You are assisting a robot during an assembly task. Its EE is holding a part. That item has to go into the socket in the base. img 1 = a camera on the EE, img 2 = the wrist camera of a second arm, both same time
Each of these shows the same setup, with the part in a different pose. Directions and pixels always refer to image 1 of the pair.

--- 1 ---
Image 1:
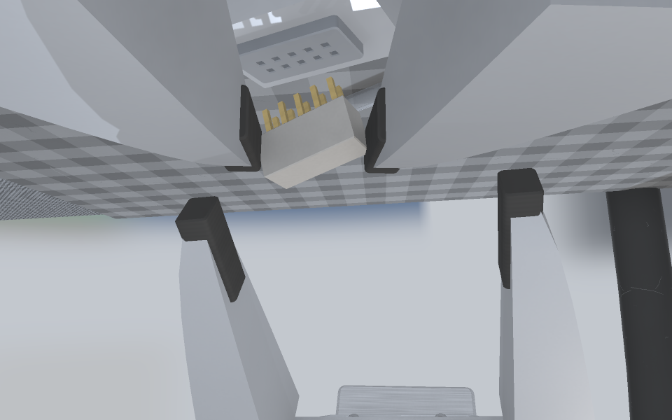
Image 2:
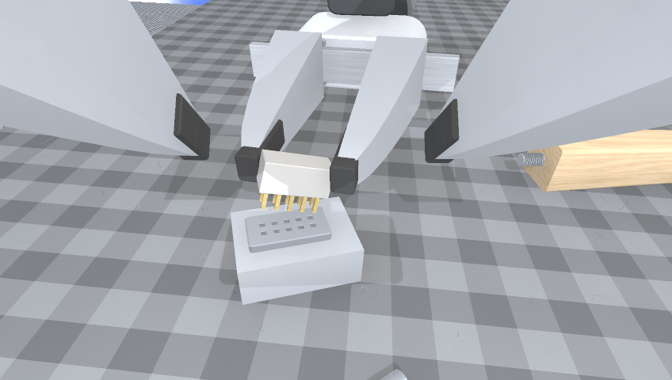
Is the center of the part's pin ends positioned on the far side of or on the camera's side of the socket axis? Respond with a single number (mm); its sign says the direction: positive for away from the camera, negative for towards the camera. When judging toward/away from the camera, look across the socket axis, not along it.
1.6
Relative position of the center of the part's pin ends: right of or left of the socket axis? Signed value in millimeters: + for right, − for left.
1.1

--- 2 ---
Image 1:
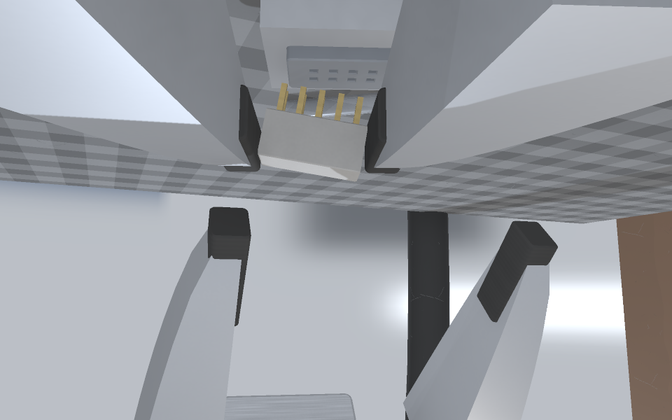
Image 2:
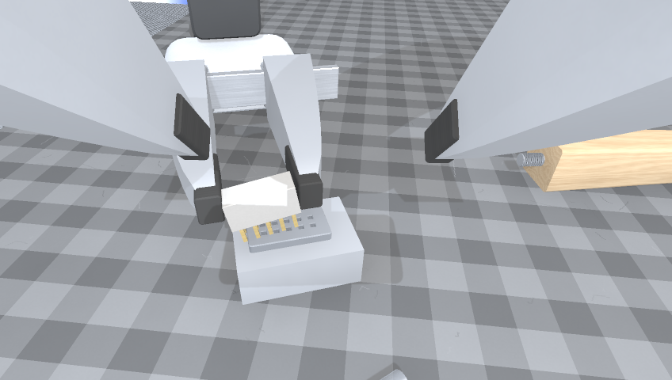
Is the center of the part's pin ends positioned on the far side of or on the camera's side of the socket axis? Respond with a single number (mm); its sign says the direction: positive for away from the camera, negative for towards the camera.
4.3
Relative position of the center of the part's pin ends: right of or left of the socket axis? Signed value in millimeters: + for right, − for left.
-7.8

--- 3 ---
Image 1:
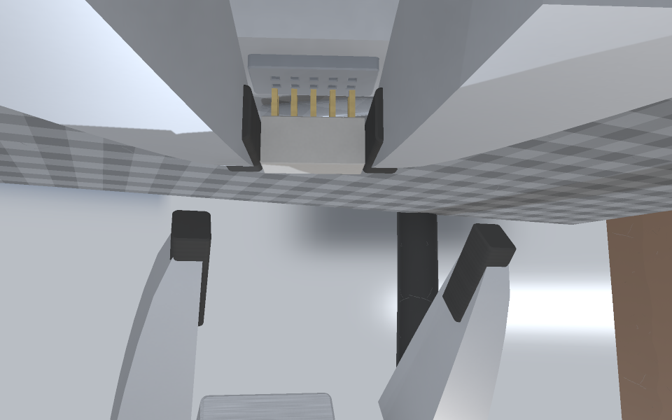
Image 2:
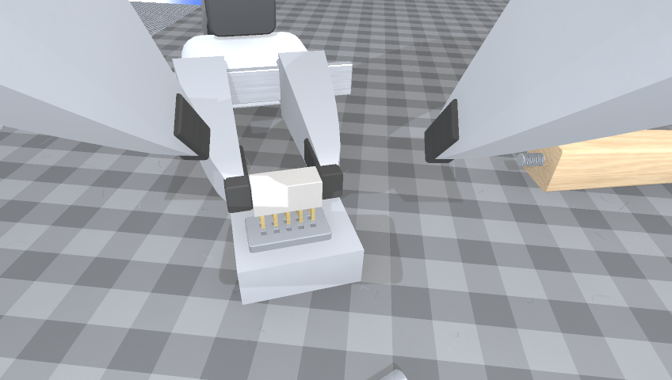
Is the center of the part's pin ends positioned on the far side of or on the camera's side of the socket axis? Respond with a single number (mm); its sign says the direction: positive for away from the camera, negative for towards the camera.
0.0
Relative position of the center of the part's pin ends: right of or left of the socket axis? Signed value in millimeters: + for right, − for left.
0.0

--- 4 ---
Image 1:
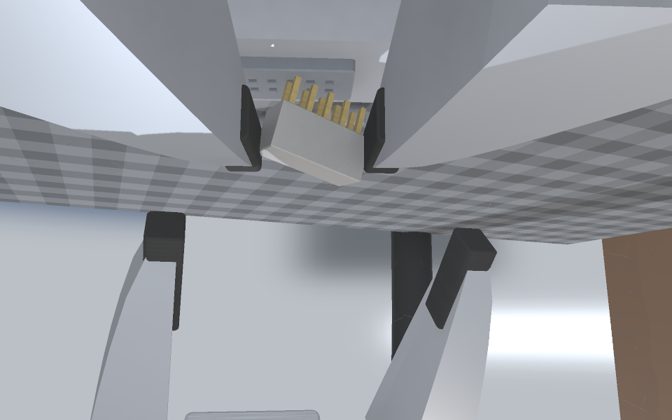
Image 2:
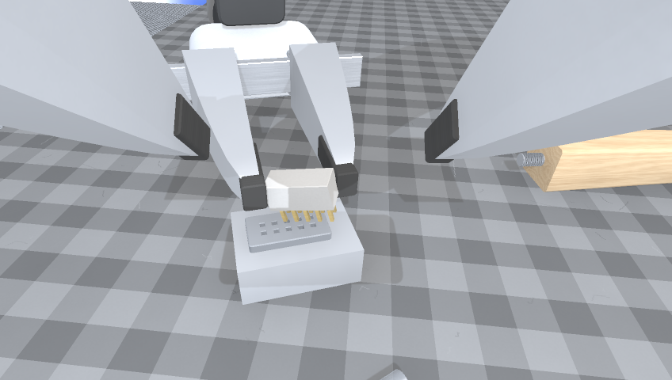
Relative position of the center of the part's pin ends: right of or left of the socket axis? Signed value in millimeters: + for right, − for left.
9.6

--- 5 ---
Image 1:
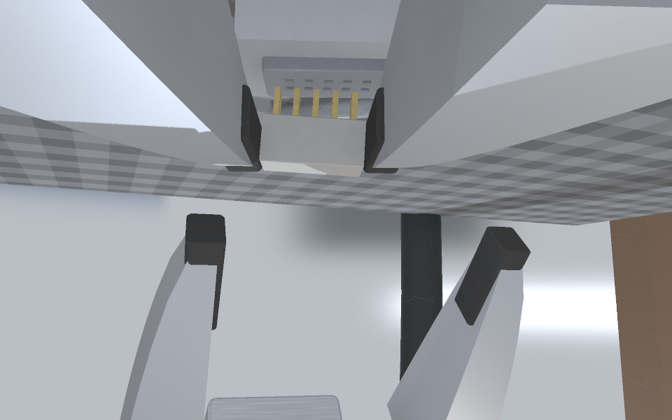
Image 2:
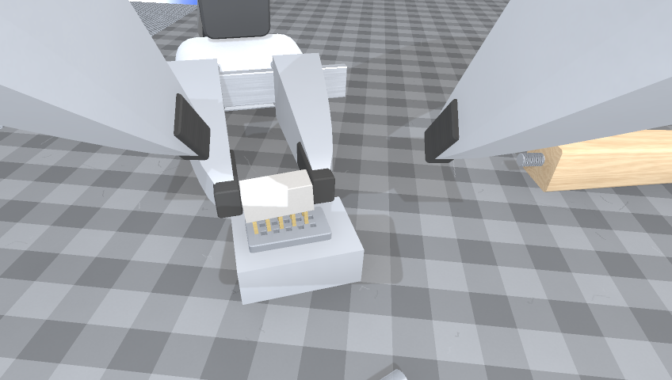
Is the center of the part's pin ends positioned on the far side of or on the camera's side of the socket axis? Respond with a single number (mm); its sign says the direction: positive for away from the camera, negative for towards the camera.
0.8
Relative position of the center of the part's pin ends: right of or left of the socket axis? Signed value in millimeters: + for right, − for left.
-2.9
